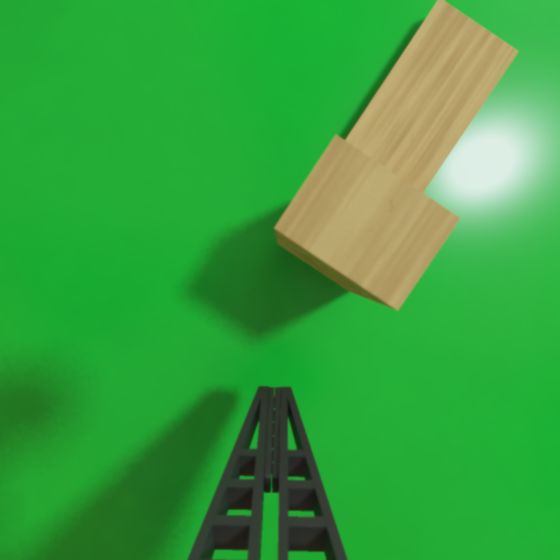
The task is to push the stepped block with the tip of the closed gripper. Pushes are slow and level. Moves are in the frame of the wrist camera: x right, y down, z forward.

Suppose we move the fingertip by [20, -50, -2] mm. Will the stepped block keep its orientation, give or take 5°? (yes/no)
yes
